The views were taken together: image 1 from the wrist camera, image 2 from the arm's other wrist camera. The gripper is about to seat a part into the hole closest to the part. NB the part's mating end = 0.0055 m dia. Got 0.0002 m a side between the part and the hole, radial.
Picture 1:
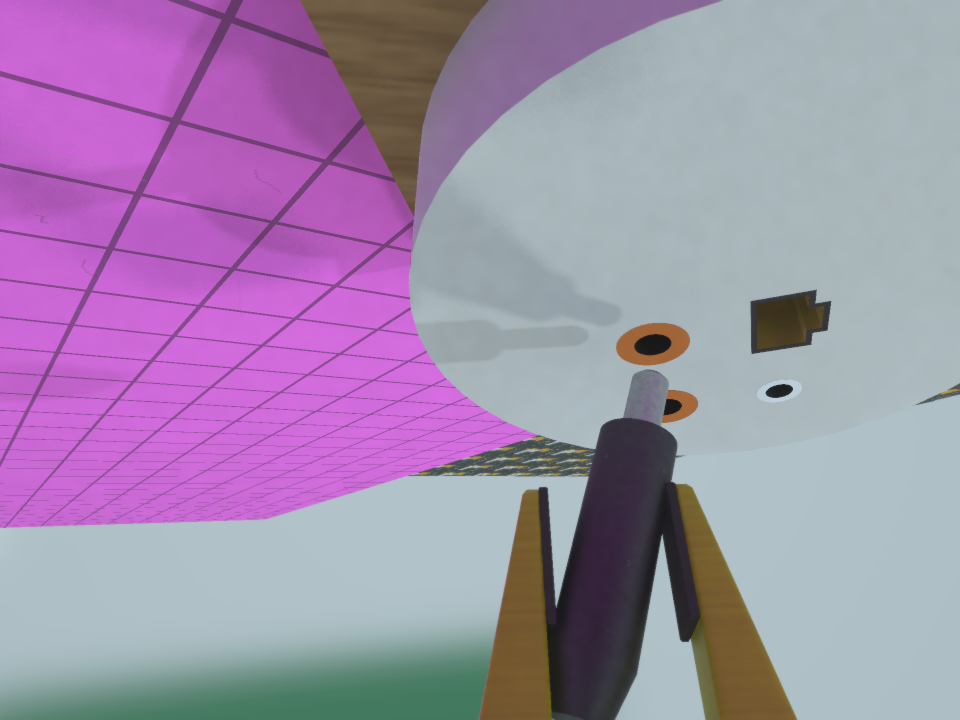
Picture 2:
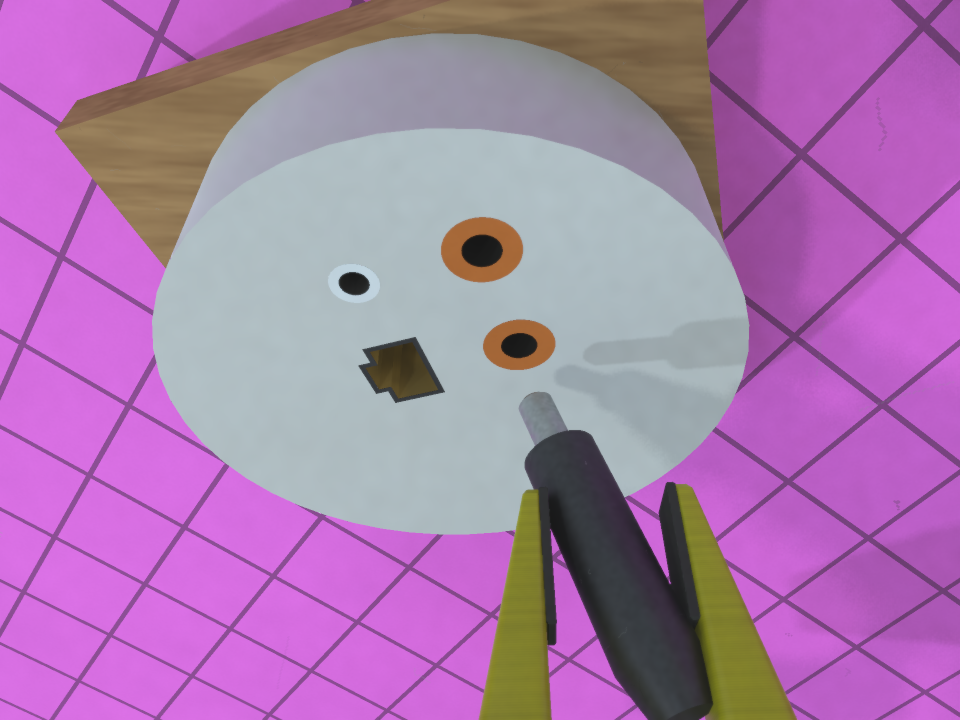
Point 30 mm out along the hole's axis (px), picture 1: (679, 521)
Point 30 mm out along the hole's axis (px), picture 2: (530, 507)
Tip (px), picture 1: (651, 377)
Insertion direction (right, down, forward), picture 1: [0.01, -0.83, 0.56]

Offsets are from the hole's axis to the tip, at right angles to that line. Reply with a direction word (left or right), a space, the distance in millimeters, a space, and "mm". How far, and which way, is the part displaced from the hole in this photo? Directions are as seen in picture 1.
left 0.9 mm

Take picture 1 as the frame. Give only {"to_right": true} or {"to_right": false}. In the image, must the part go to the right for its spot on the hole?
{"to_right": true}
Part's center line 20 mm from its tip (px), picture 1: (626, 495)

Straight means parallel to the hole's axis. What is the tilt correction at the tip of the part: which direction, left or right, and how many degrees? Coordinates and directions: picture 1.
Left, 16°

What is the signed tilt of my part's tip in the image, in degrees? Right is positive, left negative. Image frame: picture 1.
16°

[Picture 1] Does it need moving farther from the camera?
Yes.

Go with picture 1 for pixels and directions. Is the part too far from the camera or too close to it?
Too close to the camera, by 3.9 mm.
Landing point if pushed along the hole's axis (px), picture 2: (530, 360)
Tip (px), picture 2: (533, 400)

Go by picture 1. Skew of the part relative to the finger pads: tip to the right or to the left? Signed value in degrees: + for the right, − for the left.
+18
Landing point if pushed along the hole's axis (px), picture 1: (644, 331)
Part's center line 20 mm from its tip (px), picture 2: (583, 505)
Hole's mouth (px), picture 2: (519, 345)
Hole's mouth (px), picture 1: (652, 344)
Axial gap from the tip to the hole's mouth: 8.5 mm
